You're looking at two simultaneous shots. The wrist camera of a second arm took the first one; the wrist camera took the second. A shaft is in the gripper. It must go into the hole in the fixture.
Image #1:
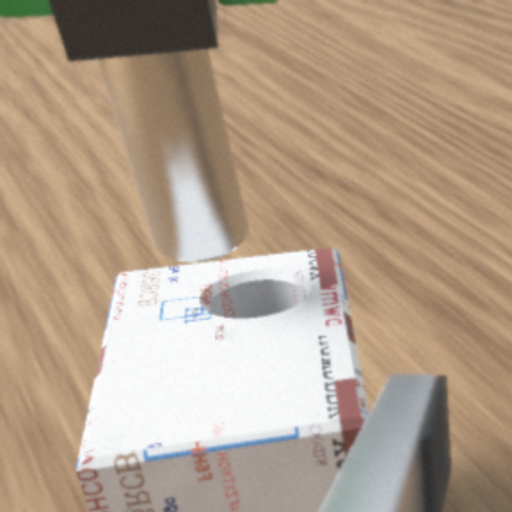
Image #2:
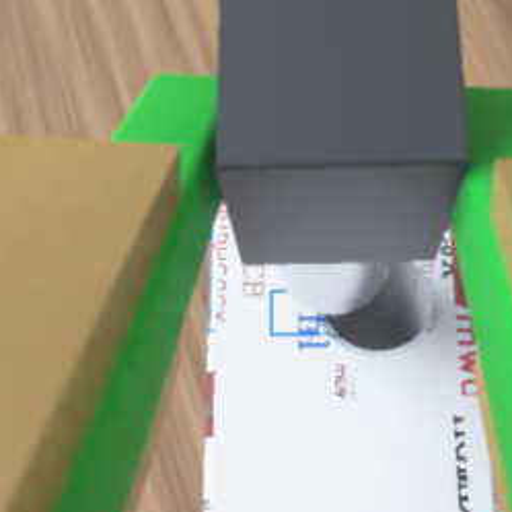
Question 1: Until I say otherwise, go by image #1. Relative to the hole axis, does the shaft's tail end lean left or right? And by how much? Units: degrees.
left, 2°
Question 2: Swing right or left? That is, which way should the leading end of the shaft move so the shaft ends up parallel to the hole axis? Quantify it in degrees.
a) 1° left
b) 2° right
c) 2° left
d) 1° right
c
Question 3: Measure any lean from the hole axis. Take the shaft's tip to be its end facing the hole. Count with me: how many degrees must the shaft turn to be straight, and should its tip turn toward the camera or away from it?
9 degrees, toward the camera.
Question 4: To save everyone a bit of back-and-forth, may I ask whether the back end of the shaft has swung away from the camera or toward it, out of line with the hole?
Toward
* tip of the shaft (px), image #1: (202, 239)
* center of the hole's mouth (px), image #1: (255, 292)
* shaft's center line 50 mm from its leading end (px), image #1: (144, 18)
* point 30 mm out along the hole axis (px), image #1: (230, 168)
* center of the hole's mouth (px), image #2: (378, 295)
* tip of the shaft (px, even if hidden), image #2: (333, 260)
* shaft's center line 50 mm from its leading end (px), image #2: (336, 169)
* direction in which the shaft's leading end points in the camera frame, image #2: [0.03, 0.48, 0.87]
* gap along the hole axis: 14.0 mm
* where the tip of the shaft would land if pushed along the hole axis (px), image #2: (331, 289)
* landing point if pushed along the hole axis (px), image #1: (215, 294)
